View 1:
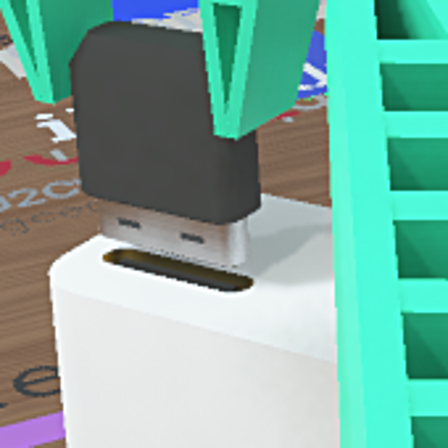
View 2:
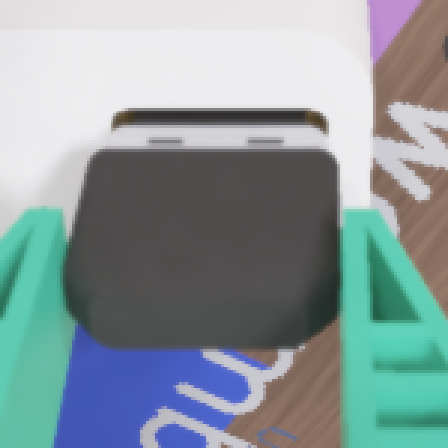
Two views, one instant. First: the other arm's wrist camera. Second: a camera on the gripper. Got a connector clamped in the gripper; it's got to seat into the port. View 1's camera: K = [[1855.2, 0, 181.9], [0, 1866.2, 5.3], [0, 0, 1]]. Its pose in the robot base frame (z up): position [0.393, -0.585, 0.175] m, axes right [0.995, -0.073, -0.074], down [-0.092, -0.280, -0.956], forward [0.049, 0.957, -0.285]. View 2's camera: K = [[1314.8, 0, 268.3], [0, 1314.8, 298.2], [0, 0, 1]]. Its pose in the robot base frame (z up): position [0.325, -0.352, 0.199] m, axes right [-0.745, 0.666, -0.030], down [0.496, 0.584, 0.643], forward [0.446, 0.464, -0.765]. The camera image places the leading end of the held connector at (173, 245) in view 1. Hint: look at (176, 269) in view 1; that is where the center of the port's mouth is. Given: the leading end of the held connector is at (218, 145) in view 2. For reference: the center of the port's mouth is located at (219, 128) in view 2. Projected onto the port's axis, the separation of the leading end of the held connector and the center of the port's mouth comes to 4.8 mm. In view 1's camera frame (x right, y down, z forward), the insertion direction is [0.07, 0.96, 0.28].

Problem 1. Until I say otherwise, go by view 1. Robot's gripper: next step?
It's lined up and straight, so guide it straight in.
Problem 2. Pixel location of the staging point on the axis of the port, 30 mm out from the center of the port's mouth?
(163, 110)
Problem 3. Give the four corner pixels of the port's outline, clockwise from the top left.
(94, 260), (119, 245), (261, 279), (237, 295)
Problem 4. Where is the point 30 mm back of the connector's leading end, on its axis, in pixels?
(160, 84)
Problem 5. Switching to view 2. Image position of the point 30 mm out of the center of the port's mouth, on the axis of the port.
(205, 255)
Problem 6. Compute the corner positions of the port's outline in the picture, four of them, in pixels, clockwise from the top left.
(109, 107), (328, 107), (327, 149), (113, 149)
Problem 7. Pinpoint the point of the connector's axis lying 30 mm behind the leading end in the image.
(203, 277)
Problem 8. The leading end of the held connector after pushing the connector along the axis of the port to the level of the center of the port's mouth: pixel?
(220, 127)
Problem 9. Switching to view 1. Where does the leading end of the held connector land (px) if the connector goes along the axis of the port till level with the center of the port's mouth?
(175, 270)
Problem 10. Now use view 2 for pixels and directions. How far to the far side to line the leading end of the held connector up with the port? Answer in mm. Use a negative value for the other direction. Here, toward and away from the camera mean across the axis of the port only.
0.3
